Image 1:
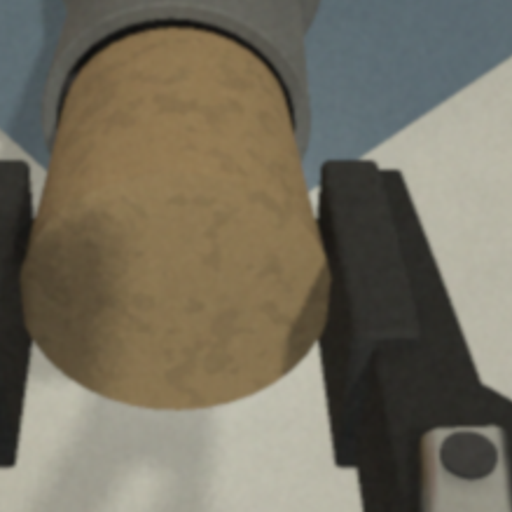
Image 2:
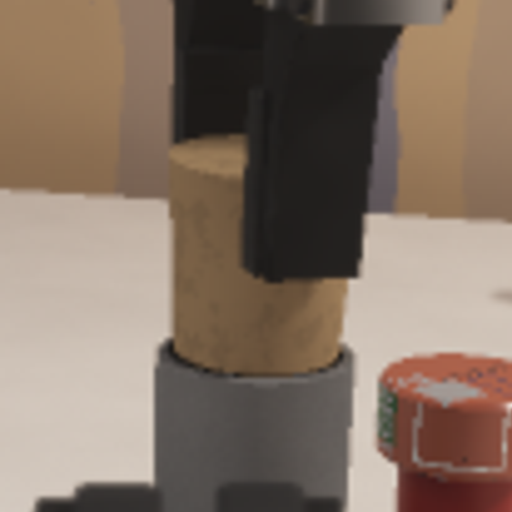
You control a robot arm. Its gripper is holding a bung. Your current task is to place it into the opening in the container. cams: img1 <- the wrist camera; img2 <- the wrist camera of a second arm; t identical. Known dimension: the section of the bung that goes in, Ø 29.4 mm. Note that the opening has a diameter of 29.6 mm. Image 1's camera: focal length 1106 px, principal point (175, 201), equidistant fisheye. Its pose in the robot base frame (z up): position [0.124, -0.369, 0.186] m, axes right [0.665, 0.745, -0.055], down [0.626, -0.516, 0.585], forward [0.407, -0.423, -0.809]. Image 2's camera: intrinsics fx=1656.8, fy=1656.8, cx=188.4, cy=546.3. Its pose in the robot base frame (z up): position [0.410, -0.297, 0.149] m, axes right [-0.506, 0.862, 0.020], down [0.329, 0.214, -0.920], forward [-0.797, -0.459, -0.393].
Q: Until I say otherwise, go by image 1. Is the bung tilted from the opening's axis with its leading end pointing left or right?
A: left
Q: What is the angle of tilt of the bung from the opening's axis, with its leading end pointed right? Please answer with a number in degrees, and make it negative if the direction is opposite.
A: -3
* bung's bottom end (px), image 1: (175, 130)
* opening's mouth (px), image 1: (175, 126)
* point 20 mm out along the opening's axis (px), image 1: (165, 224)
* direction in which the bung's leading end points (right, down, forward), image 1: [0.00, -0.59, 0.81]
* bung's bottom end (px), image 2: (256, 346)
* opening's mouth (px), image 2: (255, 351)
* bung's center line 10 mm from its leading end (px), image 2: (259, 288)
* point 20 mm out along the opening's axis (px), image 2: (260, 232)
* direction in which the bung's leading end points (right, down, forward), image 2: [-0.03, 0.90, 0.44]
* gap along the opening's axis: 1 mm
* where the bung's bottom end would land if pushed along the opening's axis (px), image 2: (255, 351)
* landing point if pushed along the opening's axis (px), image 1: (175, 126)
